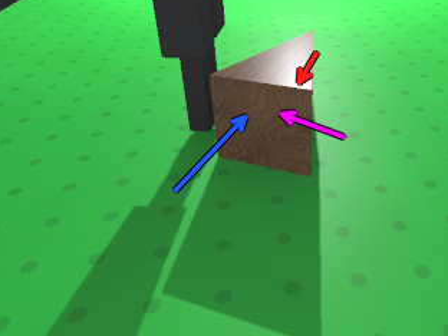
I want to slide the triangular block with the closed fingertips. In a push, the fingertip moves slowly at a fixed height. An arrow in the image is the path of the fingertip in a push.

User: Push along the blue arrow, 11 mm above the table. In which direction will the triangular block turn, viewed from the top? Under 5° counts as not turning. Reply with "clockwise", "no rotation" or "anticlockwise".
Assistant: clockwise
